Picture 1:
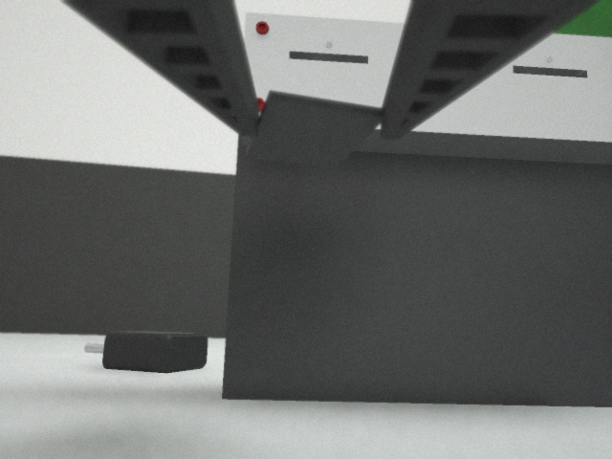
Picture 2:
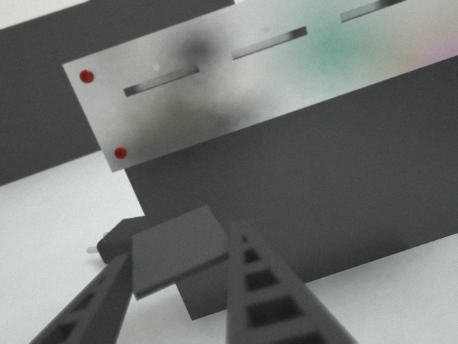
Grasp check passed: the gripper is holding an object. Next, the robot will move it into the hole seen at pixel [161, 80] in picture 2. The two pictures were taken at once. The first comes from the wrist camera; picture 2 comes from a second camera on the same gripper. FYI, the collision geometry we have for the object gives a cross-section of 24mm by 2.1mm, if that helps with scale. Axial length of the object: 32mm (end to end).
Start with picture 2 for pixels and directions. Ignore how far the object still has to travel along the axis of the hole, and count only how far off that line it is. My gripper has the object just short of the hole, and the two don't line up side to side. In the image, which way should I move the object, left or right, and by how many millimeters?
Left, 2.3 mm
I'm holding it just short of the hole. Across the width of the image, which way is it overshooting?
To the right.
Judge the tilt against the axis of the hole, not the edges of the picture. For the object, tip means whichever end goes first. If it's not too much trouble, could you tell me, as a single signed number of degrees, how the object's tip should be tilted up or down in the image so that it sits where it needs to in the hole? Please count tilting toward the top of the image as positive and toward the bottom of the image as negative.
+4°
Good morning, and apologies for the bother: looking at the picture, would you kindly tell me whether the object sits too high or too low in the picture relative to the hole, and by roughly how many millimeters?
Too low, by 41.1 mm
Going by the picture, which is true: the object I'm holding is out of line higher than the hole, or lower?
lower
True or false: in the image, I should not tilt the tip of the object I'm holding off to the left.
True
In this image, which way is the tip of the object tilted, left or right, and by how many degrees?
Left, 10 degrees
